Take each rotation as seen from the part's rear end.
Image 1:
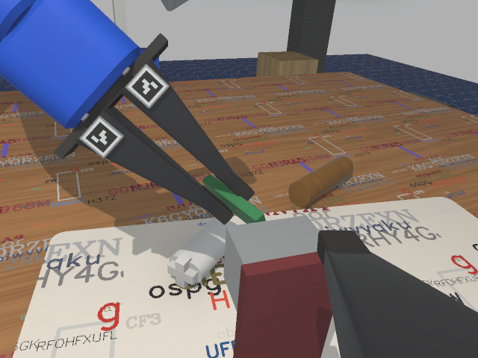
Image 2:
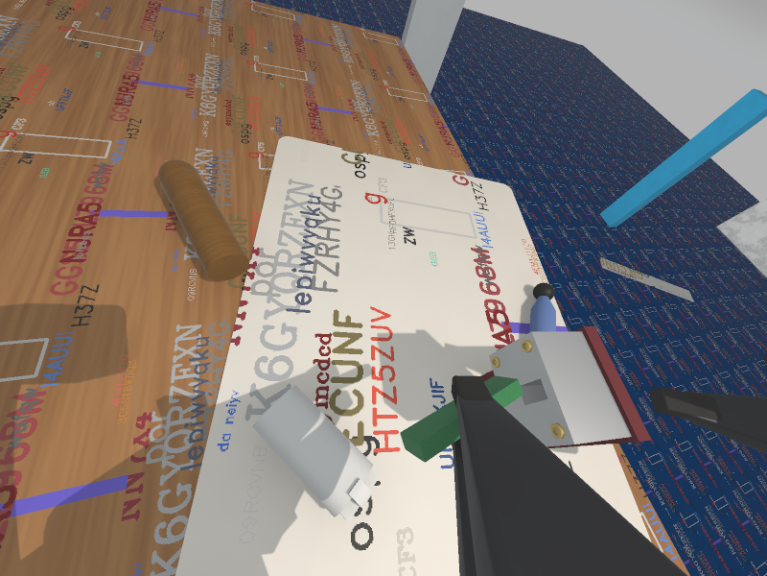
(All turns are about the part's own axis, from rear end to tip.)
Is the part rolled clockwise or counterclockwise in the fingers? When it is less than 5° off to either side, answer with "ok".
Counterclockwise
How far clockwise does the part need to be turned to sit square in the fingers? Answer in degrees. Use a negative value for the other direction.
+22
